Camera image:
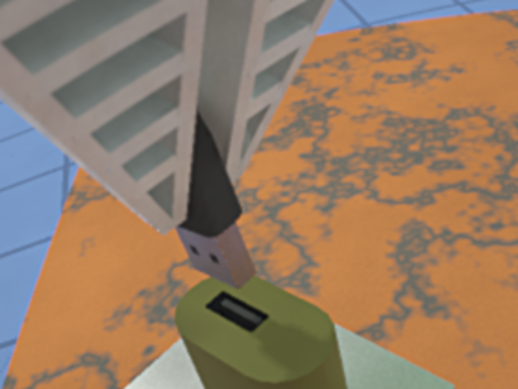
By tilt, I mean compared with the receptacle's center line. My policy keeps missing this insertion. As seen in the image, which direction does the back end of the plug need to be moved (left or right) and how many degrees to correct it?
Right, 3.7 degrees
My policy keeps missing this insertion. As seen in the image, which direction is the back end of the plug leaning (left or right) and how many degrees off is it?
Left, 3.7 degrees
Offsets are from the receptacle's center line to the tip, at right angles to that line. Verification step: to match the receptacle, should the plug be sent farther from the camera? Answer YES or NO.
YES
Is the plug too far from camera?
No
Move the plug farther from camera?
Yes
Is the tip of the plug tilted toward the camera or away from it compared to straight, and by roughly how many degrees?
Toward the camera, 3.8°
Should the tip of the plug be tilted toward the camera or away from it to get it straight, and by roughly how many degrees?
Away from the camera, 3.8°
